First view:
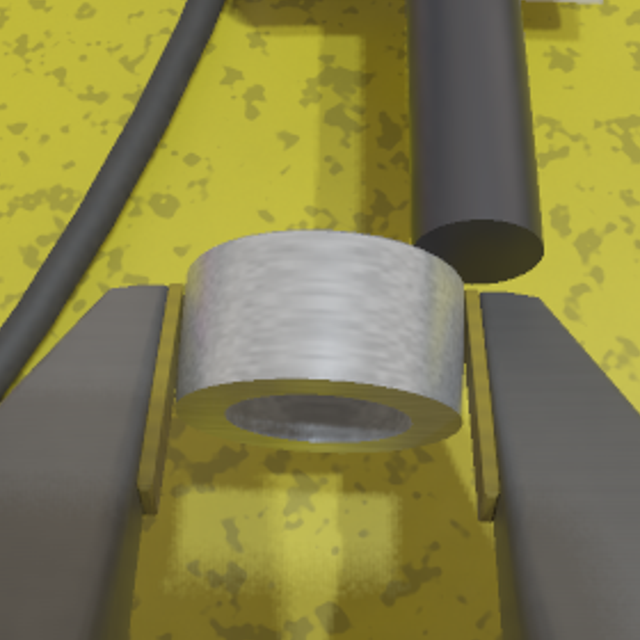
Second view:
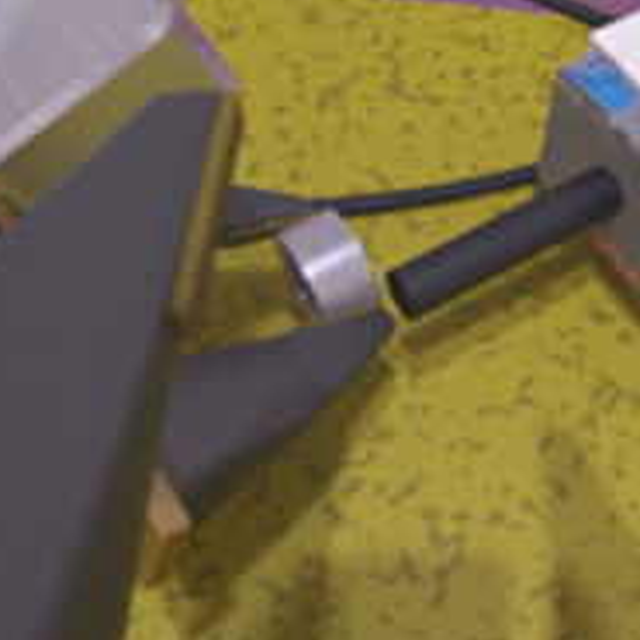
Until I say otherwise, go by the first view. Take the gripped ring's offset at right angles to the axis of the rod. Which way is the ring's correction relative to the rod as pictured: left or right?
Right
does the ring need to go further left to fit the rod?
no
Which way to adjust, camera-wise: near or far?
Near.
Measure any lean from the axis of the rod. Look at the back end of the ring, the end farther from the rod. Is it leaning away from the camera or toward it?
Away
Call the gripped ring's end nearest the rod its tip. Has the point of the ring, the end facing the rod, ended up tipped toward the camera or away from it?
Toward the camera
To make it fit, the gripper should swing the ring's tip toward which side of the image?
Left
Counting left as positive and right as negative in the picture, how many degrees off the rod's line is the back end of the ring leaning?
2°
